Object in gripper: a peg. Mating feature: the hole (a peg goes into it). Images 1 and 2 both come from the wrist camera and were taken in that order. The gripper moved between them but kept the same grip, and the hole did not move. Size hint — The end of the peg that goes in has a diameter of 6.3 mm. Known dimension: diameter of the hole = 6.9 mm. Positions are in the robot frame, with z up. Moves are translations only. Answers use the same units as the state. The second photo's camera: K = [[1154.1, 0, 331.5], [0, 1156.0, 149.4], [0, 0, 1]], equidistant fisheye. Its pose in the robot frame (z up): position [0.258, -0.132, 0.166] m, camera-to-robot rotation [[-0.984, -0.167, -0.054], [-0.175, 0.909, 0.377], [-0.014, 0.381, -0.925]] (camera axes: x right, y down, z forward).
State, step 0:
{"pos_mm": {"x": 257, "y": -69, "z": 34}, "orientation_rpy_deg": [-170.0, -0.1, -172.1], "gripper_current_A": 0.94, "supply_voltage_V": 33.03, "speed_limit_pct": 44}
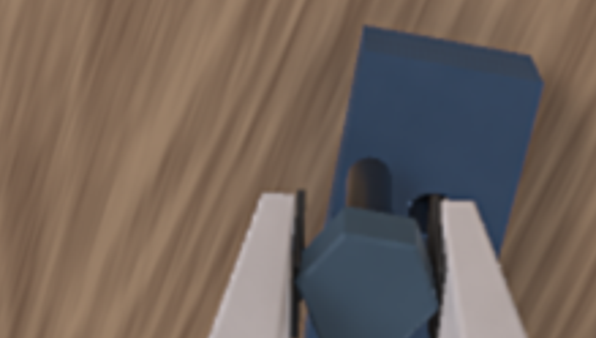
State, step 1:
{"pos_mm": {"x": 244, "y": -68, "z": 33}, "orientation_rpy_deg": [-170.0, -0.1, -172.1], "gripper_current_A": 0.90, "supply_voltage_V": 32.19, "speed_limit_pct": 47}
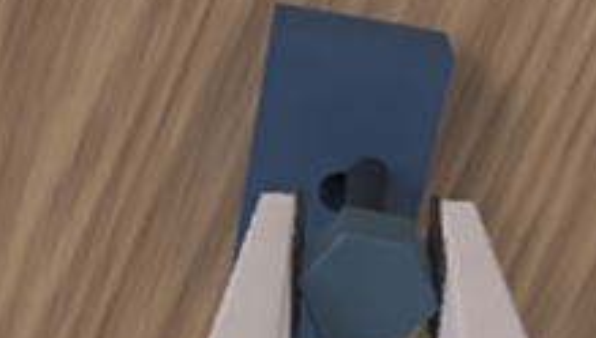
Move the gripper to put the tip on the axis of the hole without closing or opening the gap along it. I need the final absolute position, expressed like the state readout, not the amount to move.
{"x": 247, "y": -64, "z": 33}
